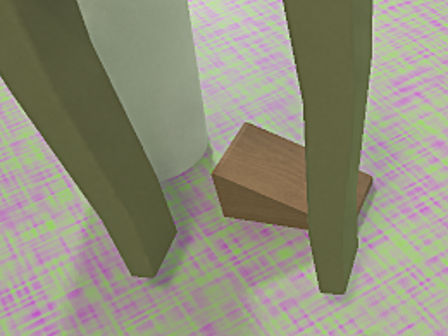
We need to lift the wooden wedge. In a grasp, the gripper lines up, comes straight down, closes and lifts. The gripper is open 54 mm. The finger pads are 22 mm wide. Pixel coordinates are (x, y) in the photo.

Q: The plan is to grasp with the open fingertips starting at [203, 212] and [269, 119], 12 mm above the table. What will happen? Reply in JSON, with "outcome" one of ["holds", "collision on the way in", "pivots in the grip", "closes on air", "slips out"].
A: {"outcome": "holds"}
